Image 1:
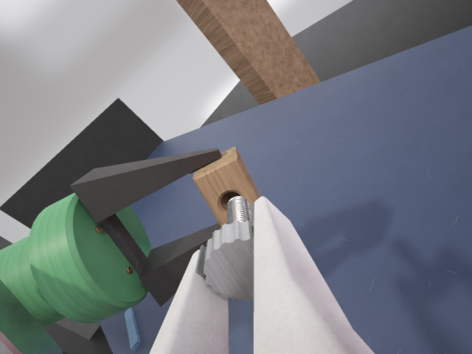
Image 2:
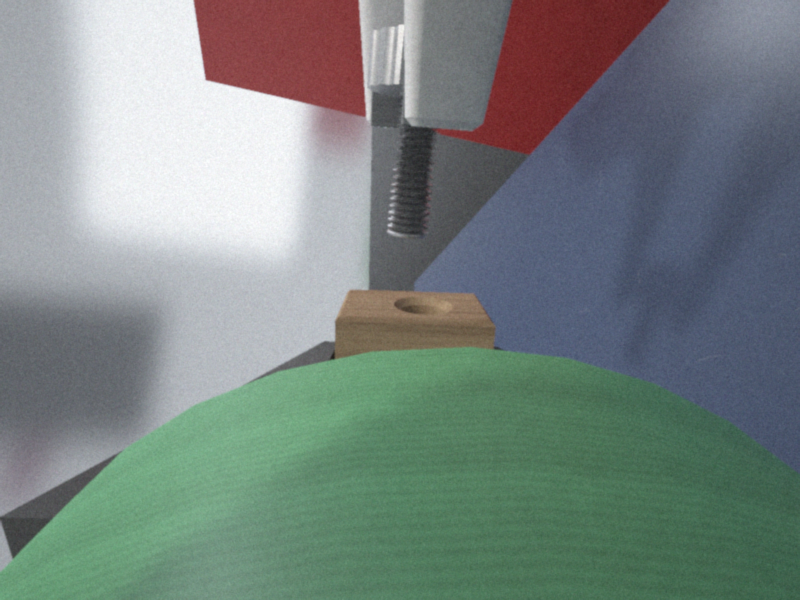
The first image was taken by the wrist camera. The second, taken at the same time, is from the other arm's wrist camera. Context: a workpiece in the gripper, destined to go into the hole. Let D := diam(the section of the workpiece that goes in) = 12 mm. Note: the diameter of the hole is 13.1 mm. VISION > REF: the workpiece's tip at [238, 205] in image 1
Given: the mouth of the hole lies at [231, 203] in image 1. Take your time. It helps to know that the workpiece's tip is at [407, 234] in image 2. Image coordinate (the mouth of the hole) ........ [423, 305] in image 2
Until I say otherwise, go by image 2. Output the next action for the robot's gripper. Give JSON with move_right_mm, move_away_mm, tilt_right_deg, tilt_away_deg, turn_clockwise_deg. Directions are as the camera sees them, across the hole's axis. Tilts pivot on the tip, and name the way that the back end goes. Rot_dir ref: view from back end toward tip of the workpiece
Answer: {"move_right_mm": 5.7, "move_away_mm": -5.4, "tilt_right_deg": -4, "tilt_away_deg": 3, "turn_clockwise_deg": 0}
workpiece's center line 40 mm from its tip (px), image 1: [242, 256]
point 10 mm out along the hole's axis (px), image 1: [232, 210]
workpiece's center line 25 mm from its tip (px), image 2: [417, 142]
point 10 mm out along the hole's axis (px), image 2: [425, 271]
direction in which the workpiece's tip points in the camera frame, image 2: [-0.10, 0.94, 0.34]
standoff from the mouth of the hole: 19 mm
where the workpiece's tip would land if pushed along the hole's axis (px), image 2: [404, 298]
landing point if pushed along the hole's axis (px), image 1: [236, 191]
